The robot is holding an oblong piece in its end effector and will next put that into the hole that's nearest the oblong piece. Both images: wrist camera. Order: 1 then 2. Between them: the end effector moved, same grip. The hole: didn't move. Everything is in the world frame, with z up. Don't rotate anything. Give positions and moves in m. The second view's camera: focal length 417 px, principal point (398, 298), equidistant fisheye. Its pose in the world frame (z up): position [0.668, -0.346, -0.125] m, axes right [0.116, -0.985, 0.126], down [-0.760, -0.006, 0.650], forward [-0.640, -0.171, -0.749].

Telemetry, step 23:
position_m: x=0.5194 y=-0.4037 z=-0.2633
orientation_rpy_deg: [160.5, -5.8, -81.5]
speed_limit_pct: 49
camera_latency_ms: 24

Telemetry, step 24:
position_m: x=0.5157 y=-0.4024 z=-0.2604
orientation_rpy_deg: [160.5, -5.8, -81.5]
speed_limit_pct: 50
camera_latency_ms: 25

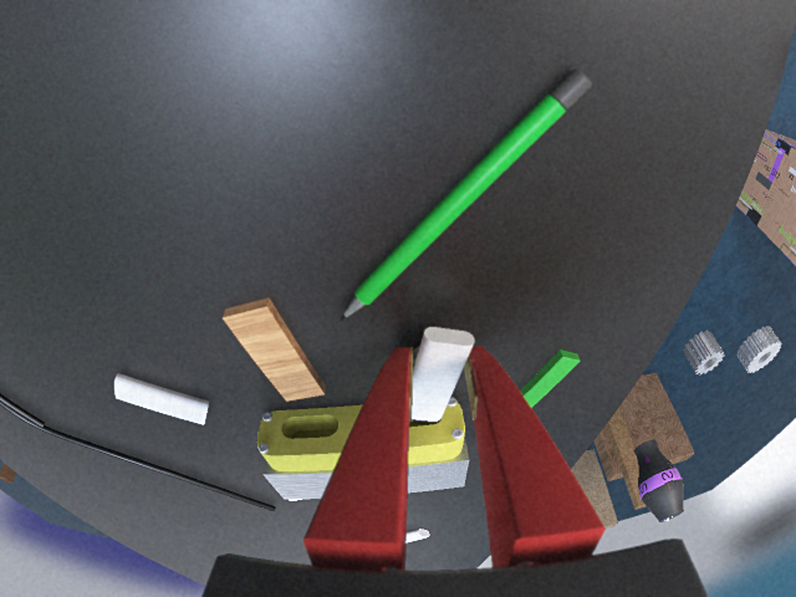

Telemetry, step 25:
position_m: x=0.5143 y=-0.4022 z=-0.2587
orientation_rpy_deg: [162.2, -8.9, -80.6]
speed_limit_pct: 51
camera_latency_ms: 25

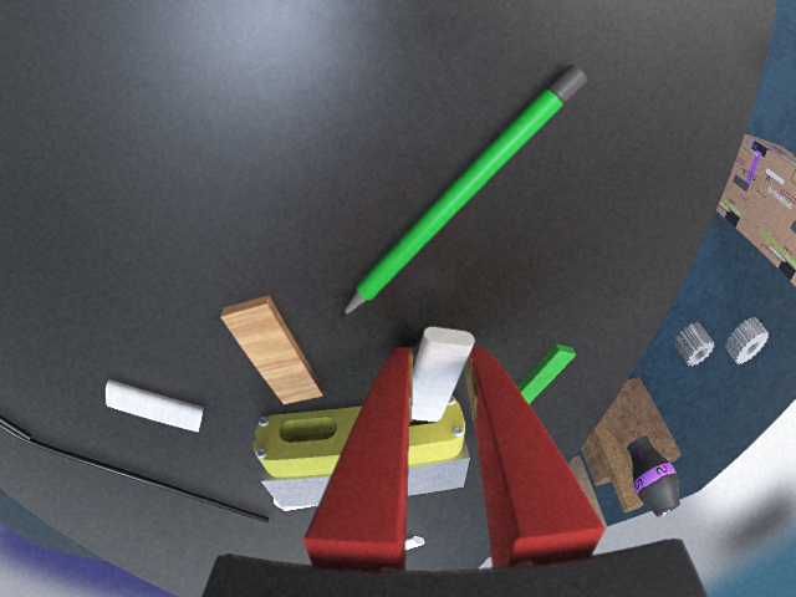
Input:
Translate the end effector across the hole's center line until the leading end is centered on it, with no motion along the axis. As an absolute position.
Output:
x=0.5143 y=-0.4020 z=-0.2624
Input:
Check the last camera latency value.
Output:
25 ms
